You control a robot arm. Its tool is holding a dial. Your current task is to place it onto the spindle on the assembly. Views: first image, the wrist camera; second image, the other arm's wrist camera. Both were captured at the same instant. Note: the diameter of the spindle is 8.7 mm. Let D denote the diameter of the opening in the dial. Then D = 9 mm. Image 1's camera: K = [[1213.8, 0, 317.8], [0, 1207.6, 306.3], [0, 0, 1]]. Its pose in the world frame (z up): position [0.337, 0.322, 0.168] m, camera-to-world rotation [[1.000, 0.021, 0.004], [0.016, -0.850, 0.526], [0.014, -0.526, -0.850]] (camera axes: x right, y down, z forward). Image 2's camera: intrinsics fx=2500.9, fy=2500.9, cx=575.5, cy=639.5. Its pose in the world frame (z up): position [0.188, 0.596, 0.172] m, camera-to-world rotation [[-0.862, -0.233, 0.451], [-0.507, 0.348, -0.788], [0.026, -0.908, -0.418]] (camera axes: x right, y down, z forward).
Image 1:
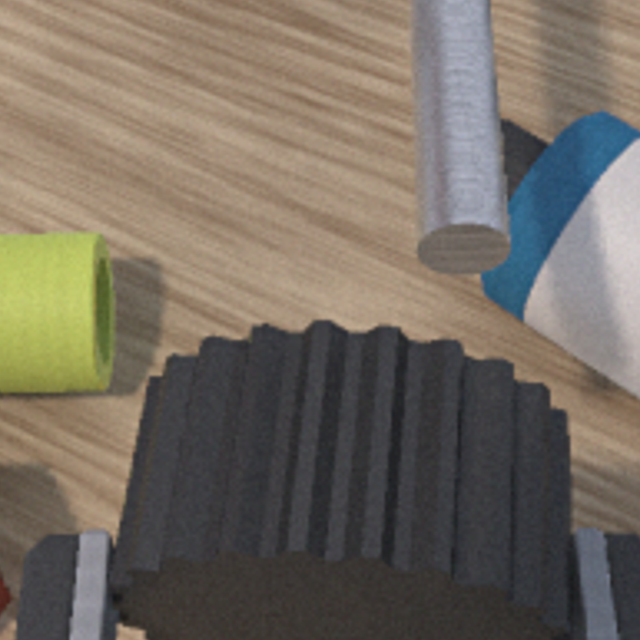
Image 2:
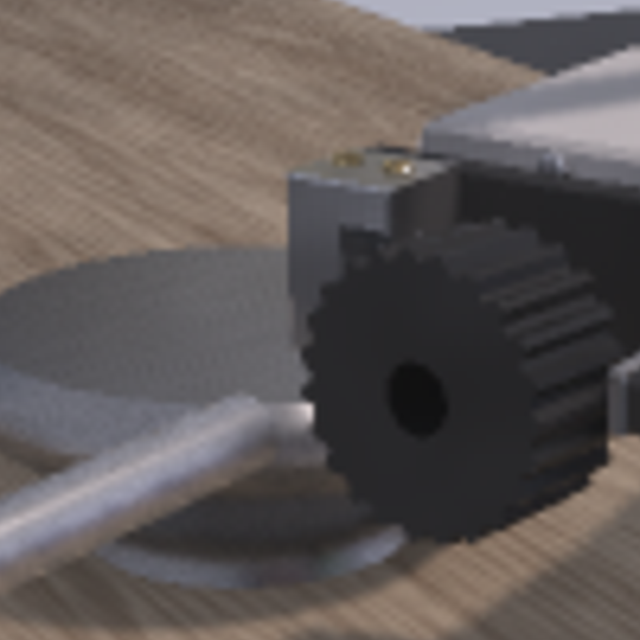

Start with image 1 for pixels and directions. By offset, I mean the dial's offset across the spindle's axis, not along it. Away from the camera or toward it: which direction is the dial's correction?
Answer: Away from the camera.
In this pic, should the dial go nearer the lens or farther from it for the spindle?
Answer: Farther
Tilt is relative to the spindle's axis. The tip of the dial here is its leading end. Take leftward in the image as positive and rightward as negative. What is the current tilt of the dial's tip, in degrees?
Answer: -5°
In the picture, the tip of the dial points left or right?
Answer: right
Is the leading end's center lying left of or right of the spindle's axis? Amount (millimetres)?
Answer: left, 10.0 mm
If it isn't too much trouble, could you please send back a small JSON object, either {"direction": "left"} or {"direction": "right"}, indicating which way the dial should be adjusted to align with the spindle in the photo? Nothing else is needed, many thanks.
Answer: {"direction": "right"}
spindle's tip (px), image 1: (463, 250)
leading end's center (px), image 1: (355, 428)
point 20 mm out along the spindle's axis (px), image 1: (474, 445)
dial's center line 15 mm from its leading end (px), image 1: (338, 600)
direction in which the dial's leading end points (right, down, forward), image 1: [0.10, -0.85, 0.51]
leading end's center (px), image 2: (416, 400)
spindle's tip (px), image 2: (247, 431)
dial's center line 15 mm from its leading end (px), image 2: (494, 370)
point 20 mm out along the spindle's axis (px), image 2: (351, 383)
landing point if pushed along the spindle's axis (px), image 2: (321, 446)
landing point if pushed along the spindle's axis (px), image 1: (355, 245)
